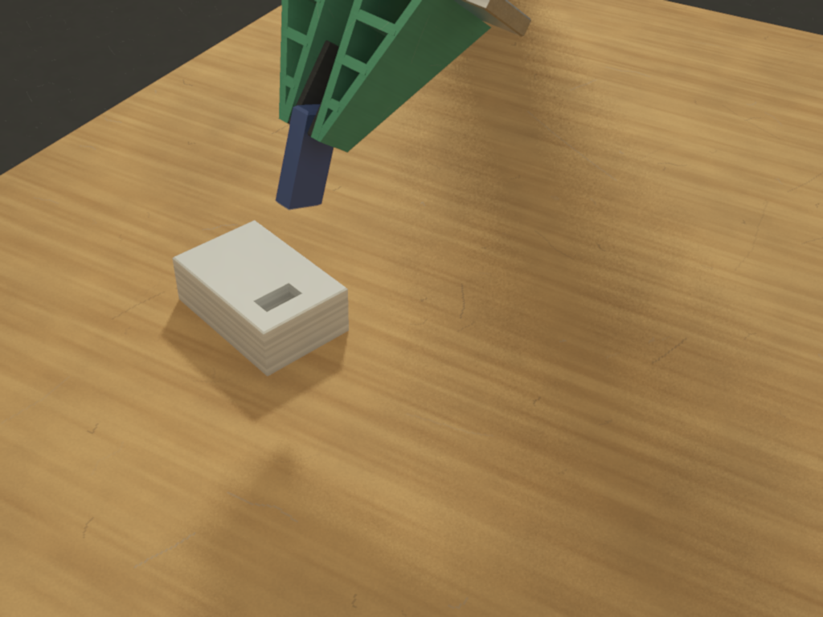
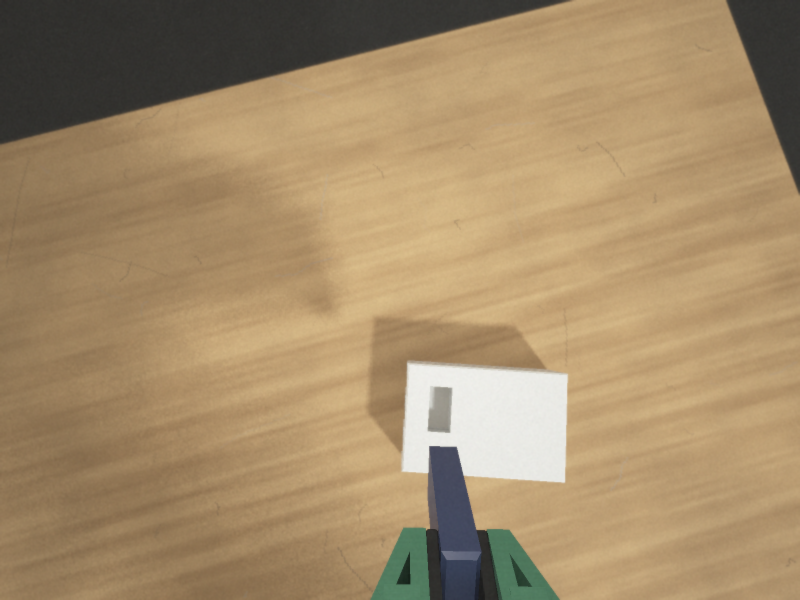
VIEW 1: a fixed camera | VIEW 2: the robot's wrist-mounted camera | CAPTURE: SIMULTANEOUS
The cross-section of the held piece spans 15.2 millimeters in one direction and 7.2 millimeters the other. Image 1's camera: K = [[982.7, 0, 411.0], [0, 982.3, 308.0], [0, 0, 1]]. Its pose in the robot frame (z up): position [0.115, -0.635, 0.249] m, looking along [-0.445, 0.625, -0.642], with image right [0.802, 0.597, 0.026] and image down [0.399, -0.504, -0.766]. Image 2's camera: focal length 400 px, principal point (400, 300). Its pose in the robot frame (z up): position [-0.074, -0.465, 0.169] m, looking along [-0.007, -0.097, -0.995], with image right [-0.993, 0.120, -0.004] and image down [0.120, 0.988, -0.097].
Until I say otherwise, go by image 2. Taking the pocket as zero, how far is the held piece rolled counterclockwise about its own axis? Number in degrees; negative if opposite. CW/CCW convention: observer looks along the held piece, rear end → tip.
+3
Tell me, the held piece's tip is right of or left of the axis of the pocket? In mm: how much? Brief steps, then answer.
Tip at (441, 469), pocket at (440, 409)
Gap along the axis ≈ 37.7 mm
Pushed straight in, it lands at (431, 435)
Its miss has a component of 9.2 px left
Scale that way ≈ 2.76 px/mm
Offset = 9.2 / 2.76 = 3.3 mm
Answer: 3.3 mm left
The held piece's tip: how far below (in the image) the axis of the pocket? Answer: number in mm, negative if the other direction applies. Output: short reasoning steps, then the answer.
Tip at (441, 469), pocket at (440, 409)
Gap along the axis ≈ 37.7 mm
Pushed straight in, it lands at (431, 435)
Its miss has a component of 26.4 px down in the image
Scale that way ≈ 2.83 px/mm
Offset = 26.4 / 2.83 = 9.3 mm
Answer: +9.3
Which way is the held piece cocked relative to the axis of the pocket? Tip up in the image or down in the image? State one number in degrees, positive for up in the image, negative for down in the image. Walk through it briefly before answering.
Tip at (441, 469)
30 mm back along its center line: (456, 567)
If it were straight, that would be at (457, 520)
The difference has a component of 50.0 px down in the image
At about 5.47 px/mm, that's 50.0 / 5.47 = 9.1 mm
Its rear end leans asin(9.1 / 30) = 18° that way, so its tip points up in the image
Answer: +18
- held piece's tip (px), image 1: (298, 204)
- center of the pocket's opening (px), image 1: (277, 297)
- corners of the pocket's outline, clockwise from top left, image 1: (253, 301), (288, 282), (302, 293), (266, 312)
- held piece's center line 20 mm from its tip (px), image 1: (309, 150)
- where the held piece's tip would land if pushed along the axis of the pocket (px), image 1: (303, 290)
